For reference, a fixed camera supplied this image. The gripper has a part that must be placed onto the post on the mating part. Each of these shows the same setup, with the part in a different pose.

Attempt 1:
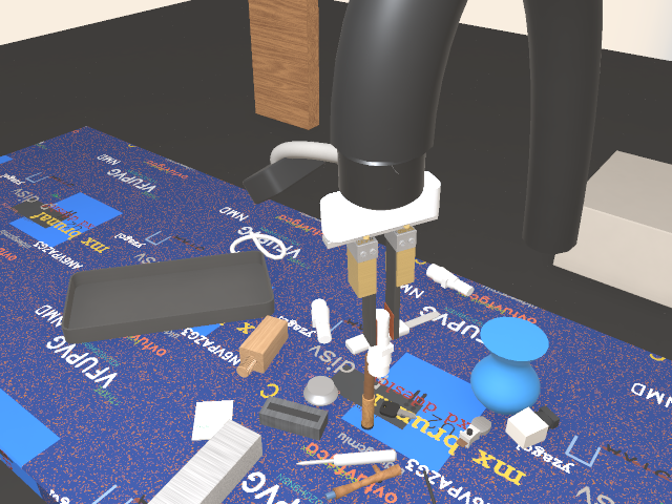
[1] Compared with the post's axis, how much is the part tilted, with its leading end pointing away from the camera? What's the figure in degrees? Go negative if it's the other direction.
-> 0
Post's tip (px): (370, 355)
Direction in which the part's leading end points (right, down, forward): [-0.01, 0.84, 0.54]

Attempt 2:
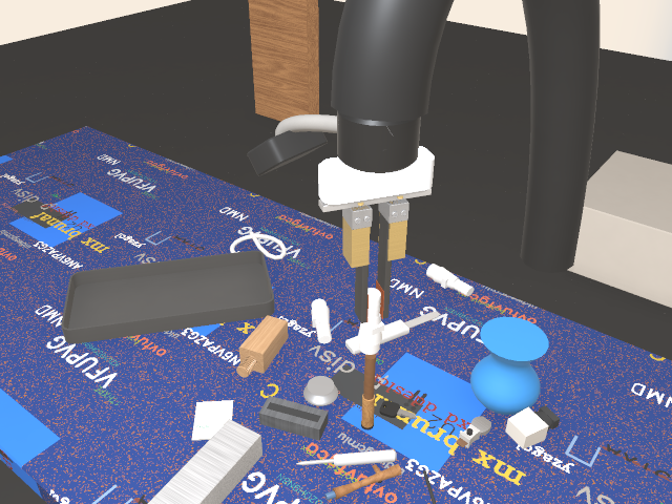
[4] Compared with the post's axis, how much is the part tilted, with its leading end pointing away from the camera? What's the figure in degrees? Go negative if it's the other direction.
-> 2
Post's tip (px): (370, 355)
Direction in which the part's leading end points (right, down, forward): [-0.03, 0.82, 0.57]

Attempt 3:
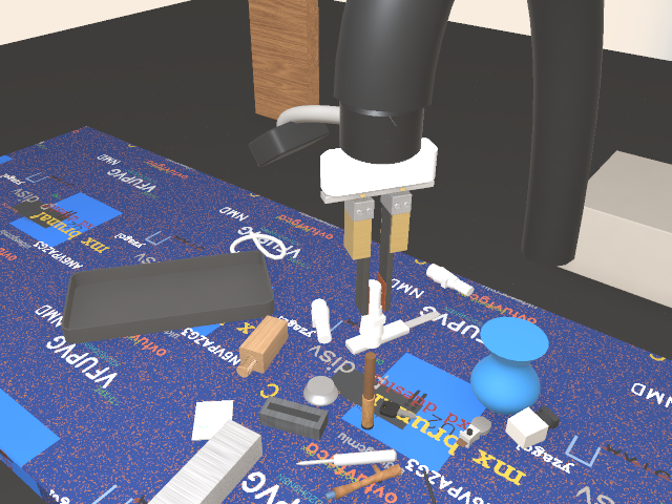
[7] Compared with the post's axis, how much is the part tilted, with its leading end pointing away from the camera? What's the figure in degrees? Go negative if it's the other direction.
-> 0
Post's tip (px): (370, 355)
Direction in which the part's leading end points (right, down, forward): [-0.01, 0.84, 0.54]

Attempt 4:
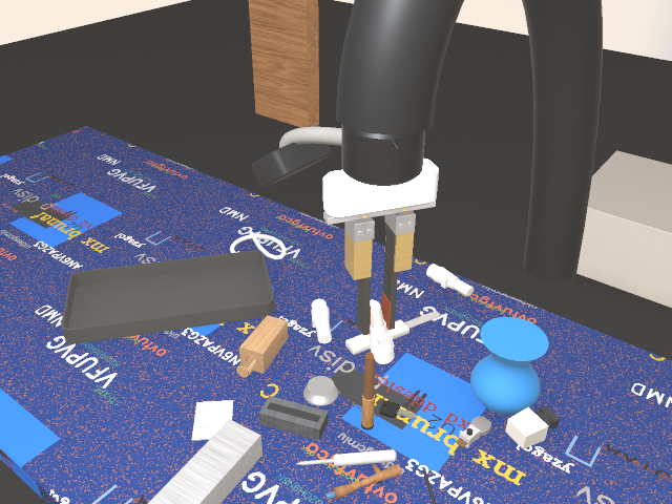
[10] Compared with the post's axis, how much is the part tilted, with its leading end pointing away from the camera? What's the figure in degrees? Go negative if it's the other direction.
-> 5
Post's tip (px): (370, 355)
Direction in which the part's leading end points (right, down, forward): [0.20, 0.78, 0.59]
